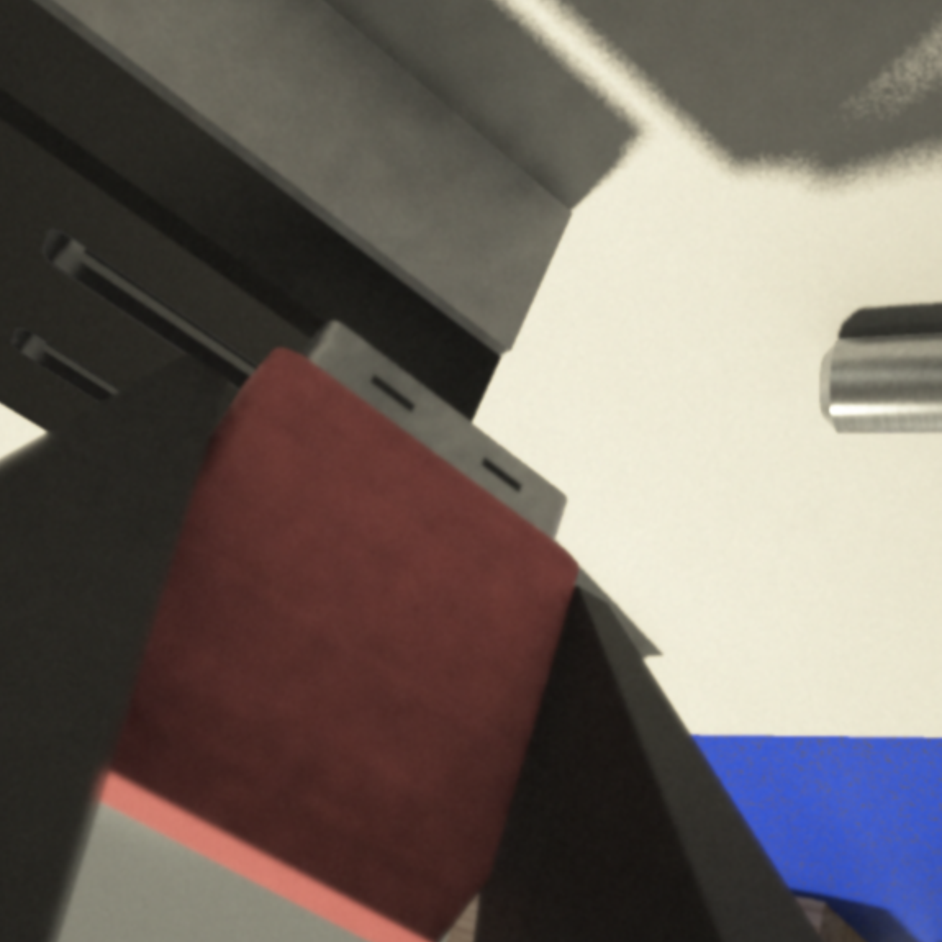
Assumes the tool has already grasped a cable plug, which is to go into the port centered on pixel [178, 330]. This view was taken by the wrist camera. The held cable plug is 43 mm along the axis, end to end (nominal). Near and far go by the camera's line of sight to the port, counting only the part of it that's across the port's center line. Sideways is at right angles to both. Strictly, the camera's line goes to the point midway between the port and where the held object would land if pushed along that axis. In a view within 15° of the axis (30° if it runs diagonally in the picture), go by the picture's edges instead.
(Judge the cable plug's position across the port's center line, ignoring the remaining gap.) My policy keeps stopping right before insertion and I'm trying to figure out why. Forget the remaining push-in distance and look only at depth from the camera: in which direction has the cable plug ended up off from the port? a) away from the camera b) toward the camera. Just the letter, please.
b

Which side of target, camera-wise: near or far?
Near.

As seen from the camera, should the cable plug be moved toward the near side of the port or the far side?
far

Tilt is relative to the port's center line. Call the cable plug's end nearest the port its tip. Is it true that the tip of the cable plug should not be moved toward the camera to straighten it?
No

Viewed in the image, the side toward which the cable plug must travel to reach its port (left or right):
Left
